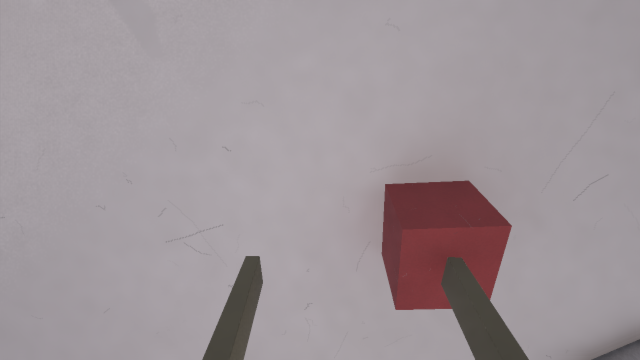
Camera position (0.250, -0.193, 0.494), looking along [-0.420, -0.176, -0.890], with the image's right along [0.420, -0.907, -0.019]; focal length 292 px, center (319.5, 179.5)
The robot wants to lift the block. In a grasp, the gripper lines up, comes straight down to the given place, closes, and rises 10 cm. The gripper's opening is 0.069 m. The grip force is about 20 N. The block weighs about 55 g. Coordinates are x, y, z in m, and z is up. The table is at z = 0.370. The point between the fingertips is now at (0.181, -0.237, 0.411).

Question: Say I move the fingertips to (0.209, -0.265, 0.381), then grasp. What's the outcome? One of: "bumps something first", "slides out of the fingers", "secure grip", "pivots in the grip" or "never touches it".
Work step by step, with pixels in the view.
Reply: Open fingertips: (355, 199) and (511, 199)
Their height above the table: 0.011 m
Way in: clear.
The fingers overlap it by 0.025 m from their tips.
Width at the pads: 0.039 m
Once gripped, the pads press on it head-on.
Weight: about 55 g
Center of mass: (433, 242), 0.019 m horizontally from the middle of where it's gripped
The pads can hold that.
Answer: secure grip
